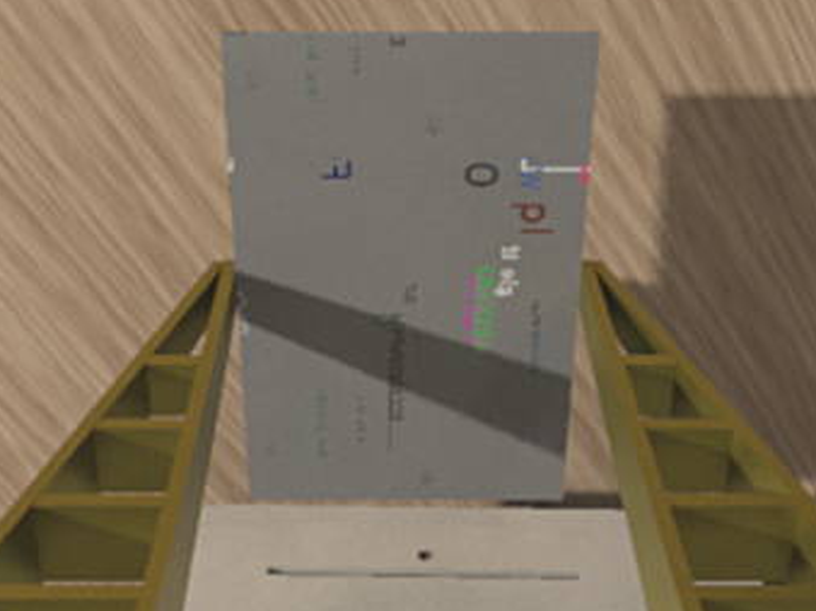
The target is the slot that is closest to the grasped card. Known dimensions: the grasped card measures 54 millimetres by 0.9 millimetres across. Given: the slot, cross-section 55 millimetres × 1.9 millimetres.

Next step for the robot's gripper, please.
Shift the grasped card 3.6 mm right and 3.6 mm closer to the camera. Then slide it straight in.
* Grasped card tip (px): [406, 498]
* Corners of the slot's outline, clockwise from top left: [270, 566], [576, 571], [578, 579], [269, 575]
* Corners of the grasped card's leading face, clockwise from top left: [258, 497], [553, 497], [554, 500], [257, 500]
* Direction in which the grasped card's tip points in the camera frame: [0.00, 0.90, 0.44]
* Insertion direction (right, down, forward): [-0.02, 0.88, 0.47]
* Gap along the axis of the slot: 13.8 mm
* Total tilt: 2 degrees
